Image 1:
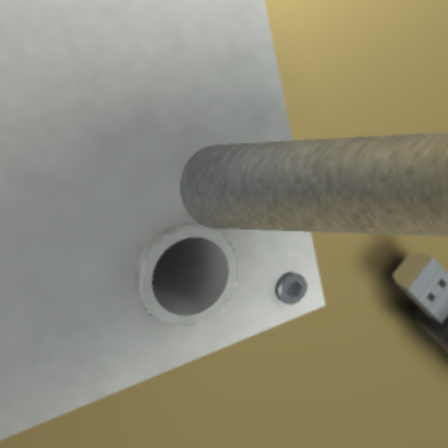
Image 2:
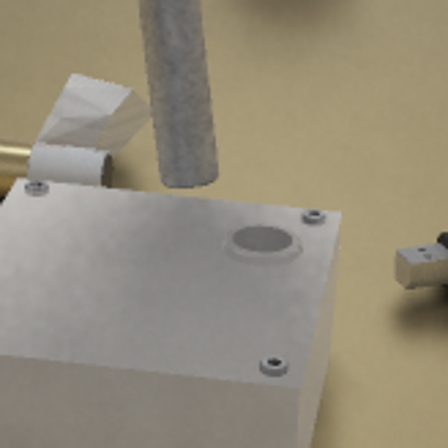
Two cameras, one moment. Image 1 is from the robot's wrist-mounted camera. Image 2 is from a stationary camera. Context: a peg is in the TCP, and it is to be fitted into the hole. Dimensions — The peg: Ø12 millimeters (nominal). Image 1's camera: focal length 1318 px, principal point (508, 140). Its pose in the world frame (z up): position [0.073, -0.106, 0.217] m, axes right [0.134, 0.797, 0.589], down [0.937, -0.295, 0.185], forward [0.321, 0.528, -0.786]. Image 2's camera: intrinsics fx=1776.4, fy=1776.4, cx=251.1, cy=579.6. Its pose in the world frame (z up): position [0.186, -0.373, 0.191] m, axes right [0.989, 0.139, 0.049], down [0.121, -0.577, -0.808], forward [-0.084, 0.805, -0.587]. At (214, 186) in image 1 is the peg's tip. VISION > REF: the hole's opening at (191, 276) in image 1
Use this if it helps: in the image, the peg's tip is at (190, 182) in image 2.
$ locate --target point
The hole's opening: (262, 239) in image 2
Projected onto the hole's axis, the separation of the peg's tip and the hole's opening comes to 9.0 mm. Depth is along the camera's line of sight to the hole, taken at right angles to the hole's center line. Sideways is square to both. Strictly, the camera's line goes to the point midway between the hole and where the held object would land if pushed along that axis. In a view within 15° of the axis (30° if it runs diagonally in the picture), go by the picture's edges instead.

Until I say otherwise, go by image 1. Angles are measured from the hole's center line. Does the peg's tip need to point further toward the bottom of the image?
No
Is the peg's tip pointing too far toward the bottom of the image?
Yes
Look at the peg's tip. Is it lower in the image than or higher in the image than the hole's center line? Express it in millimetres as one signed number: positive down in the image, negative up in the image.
-13.0
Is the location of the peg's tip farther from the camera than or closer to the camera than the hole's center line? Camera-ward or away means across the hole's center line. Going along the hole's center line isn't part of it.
Closer
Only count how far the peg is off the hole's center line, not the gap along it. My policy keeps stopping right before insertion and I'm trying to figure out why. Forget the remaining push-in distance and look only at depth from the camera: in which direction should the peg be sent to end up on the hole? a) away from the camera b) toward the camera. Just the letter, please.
a
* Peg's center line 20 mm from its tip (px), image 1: (292, 185)
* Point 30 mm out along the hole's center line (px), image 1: (281, 336)
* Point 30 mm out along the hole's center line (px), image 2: (270, 95)
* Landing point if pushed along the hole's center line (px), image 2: (189, 223)
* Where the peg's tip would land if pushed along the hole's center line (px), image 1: (189, 173)
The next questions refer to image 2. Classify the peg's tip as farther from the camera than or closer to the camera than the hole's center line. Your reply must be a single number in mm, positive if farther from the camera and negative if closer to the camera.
5.4
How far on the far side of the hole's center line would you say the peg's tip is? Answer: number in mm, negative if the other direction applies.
5.4
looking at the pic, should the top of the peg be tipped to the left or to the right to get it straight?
right
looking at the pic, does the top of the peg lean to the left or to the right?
left
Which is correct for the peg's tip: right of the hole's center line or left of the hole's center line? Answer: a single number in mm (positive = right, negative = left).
-15.0
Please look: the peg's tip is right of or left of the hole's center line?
Left
